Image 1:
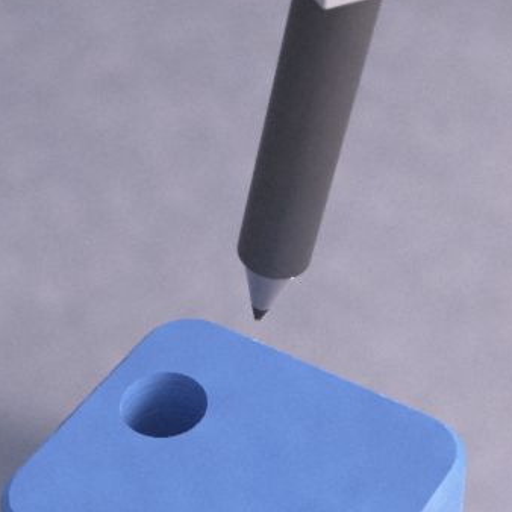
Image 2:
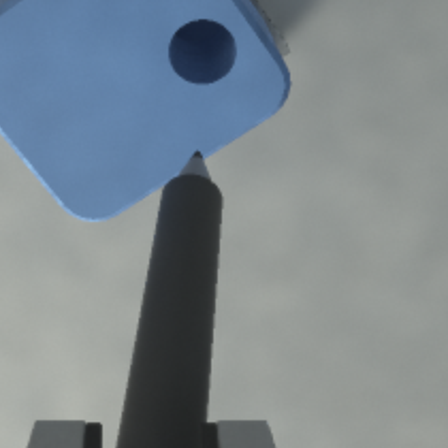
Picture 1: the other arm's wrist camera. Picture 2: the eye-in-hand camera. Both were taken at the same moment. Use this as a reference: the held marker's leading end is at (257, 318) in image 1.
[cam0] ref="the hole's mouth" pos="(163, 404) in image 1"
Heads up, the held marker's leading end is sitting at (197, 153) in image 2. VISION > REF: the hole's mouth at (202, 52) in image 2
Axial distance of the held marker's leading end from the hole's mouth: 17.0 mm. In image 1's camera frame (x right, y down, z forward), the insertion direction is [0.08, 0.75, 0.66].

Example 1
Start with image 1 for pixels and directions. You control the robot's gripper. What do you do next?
Tilt the held marker's rear end 11° to the left and 4° further from the camera, pivoting on its leading end. Move the held marker 19 mm to the left and 4 mm nearer to the camera. Then guide it straight in.
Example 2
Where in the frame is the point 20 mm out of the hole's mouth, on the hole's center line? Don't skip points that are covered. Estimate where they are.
(155, 330)
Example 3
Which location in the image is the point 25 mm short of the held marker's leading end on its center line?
(281, 221)
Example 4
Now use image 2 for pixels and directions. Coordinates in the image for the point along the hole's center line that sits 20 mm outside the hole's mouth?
(207, 79)
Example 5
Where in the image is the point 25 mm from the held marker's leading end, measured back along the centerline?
(189, 222)
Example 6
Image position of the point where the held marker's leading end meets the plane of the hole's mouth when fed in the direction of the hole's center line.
(194, 124)
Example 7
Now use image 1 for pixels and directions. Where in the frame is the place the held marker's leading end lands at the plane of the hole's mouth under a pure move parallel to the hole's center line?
(260, 381)
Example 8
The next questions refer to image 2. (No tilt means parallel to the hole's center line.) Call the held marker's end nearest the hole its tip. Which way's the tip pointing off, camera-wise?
Toward the camera.
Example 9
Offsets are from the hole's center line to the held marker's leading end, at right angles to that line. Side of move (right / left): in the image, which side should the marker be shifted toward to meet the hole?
Right
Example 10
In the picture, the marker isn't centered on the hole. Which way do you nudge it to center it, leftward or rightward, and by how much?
Rightward, 5 mm
